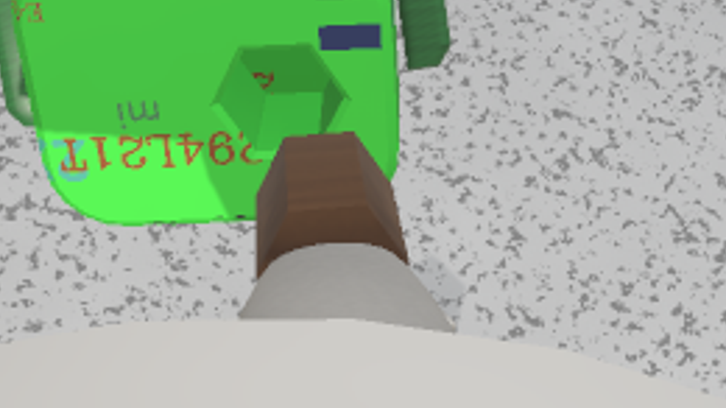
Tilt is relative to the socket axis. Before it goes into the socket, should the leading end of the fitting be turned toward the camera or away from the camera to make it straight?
toward
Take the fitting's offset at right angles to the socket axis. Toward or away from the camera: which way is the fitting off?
Toward the camera
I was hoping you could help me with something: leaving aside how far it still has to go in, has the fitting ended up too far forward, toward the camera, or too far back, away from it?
forward
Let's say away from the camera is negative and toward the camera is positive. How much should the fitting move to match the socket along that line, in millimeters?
-1.1 mm
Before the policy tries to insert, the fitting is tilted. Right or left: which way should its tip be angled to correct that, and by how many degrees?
Right, 4 degrees
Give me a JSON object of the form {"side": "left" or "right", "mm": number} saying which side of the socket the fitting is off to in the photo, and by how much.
{"side": "right", "mm": 5.3}
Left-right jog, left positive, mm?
5.3 mm
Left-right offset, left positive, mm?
-5.3 mm
